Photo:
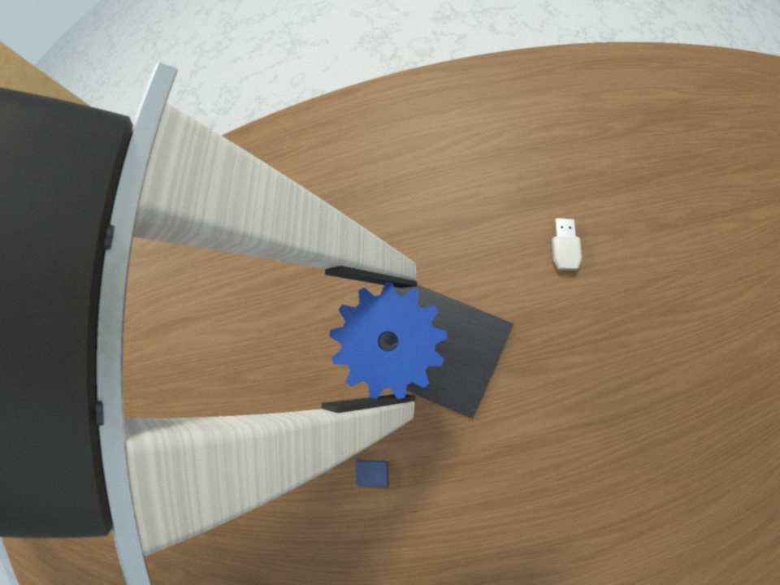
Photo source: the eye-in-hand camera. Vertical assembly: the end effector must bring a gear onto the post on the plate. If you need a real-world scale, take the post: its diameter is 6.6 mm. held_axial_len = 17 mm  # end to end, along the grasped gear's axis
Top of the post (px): (391,336)
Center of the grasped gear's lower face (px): (388,341)
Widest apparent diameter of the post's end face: 16 px
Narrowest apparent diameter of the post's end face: 16 px
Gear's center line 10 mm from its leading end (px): (388,341)
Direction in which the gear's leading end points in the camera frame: [0.00, 0.13, 0.99]
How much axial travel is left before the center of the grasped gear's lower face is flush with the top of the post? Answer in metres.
Unclear from nearly end-on: about 0.0000 to 0.0160 m. A look from the side would help.
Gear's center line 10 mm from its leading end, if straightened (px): (383,339)
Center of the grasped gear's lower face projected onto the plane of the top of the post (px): (391,341)
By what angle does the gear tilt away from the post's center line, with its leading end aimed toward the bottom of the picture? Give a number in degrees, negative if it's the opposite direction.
-3
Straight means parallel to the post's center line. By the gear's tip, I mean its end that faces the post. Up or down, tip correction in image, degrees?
Down 3°
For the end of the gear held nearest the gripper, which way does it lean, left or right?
right
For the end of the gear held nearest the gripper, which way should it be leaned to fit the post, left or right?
left
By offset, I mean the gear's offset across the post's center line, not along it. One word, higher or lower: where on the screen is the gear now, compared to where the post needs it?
lower
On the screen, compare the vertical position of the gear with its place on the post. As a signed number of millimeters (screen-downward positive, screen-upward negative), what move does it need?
-2.0 mm
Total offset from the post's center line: 0.0020 m
